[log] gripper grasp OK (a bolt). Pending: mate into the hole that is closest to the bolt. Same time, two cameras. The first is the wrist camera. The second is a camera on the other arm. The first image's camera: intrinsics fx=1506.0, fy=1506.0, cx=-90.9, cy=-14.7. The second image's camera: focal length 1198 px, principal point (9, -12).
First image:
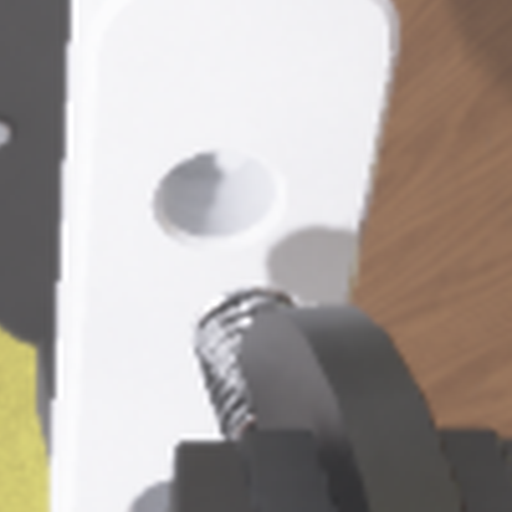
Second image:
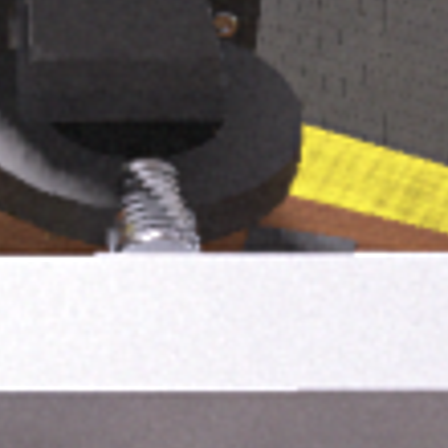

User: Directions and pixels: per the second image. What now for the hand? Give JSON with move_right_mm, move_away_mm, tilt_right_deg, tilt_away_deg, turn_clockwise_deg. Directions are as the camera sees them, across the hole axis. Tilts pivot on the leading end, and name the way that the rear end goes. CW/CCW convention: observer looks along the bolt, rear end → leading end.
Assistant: {"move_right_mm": -5.3, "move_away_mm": -1.8, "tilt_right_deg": 1, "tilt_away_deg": -5, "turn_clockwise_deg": 0}
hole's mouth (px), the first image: (219, 201)
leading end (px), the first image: (244, 323)
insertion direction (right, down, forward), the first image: [0.03, -0.54, 0.84]
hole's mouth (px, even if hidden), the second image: (114, 341)
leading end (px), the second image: (158, 273)
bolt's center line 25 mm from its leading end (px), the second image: (135, 136)
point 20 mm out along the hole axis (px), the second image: (102, 200)
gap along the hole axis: 10 mm
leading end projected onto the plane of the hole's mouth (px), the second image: (168, 349)
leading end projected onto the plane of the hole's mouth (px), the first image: (227, 245)

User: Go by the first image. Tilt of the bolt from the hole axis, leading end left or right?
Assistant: left

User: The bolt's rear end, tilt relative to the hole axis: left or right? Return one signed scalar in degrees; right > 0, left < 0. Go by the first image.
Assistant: 5
